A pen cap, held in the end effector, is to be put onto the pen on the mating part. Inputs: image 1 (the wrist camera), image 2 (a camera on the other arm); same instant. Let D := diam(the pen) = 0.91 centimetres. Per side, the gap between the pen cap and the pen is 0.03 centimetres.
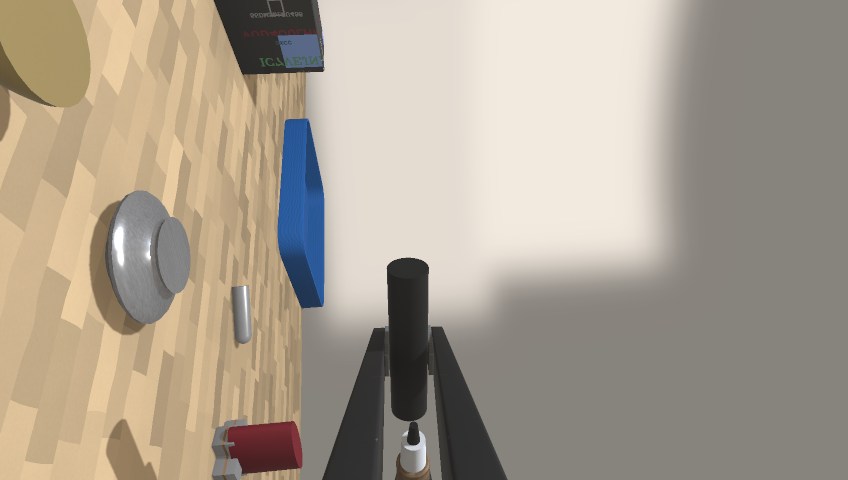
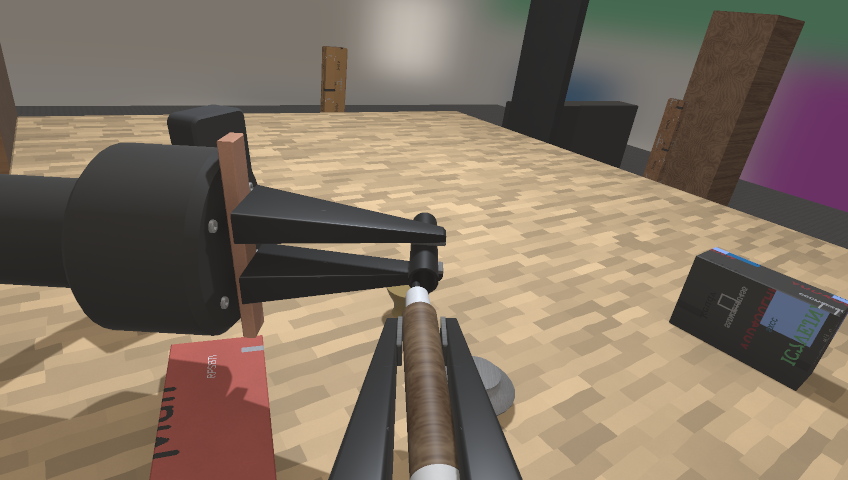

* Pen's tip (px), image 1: (413, 424)
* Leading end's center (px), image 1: (409, 408)
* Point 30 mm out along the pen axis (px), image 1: (414, 358)
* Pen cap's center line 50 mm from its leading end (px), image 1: (407, 277)
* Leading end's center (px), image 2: (423, 281)
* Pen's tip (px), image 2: (415, 284)
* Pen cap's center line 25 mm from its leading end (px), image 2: (424, 251)
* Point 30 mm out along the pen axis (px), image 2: (411, 246)
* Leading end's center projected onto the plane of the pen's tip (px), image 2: (424, 287)
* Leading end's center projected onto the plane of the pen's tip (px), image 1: (409, 417)
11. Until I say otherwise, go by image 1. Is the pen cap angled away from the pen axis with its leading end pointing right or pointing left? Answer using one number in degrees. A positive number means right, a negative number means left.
1
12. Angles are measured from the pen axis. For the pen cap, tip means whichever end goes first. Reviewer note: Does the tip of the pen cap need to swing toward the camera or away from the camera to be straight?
The tip needs to swing 5° away from the camera.
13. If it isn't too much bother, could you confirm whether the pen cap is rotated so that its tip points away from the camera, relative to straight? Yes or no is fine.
No
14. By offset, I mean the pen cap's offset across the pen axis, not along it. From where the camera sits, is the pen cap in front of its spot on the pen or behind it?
behind
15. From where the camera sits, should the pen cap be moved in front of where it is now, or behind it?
in front
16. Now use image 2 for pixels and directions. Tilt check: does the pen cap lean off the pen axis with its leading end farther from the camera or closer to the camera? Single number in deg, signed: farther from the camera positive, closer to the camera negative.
-1
